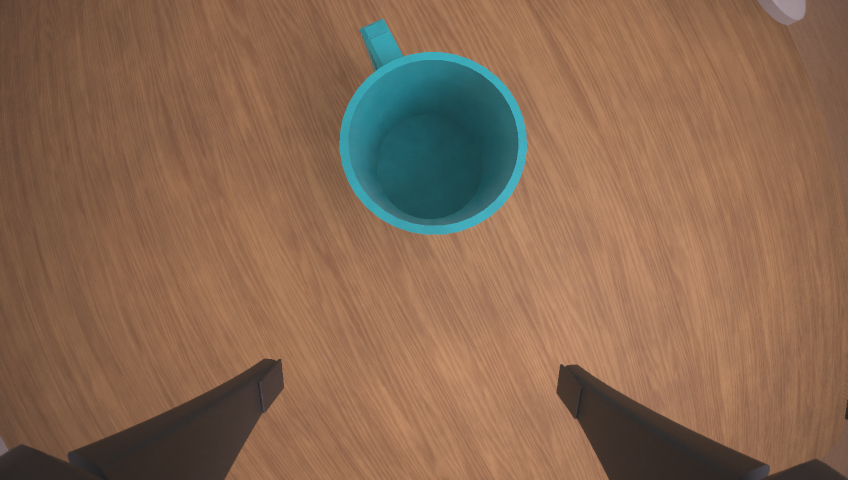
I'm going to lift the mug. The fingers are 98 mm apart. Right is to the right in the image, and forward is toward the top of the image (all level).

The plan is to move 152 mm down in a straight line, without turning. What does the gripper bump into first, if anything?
The table
